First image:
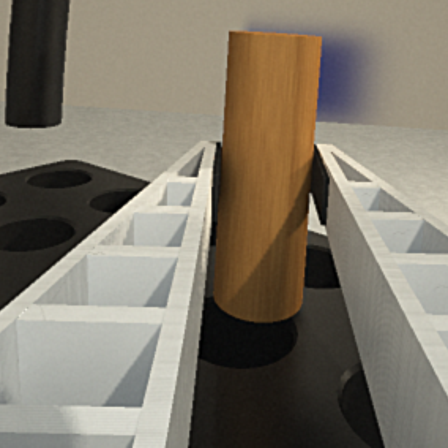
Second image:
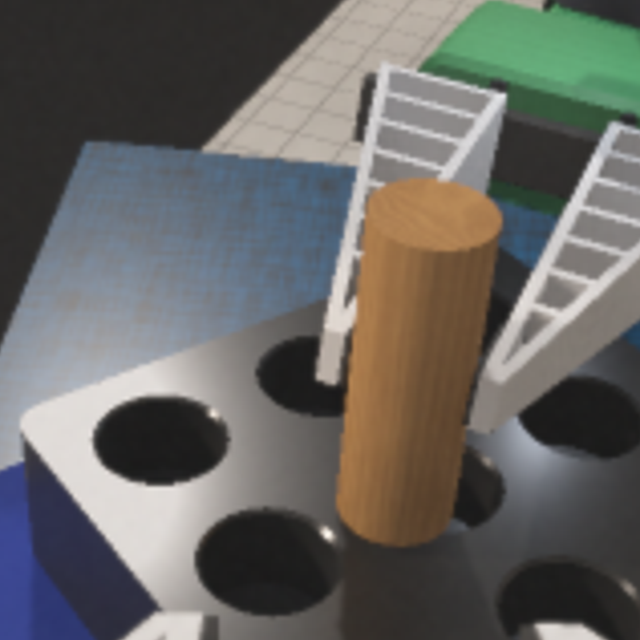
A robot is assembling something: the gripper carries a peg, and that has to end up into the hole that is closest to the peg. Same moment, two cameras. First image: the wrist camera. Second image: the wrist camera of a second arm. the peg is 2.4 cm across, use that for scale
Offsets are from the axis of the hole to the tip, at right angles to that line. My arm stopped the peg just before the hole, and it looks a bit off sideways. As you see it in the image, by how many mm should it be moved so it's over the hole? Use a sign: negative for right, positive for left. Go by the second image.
-7.8 mm
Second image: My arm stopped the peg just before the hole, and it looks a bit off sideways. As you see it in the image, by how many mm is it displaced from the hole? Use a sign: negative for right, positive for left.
+7.8 mm
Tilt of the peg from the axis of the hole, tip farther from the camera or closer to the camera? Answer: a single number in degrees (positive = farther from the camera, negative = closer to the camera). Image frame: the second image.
-1.1
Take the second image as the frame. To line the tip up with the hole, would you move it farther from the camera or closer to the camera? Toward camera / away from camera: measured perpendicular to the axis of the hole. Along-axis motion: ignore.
Farther
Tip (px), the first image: (257, 294)
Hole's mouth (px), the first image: (237, 326)
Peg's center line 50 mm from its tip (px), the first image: (270, 111)
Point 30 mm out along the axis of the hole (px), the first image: (245, 207)
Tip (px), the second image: (394, 504)
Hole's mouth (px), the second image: (435, 483)
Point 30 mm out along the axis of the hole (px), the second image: (451, 373)
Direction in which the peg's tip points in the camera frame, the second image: [-0.06, 0.79, 0.61]
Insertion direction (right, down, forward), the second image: [-0.05, 0.78, 0.63]
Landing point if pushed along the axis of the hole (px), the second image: (393, 511)
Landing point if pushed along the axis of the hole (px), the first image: (257, 301)
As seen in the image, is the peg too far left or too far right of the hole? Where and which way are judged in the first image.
Too far right
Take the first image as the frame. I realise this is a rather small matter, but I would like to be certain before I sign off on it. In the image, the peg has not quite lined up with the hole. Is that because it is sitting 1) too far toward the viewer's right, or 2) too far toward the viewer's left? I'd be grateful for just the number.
1
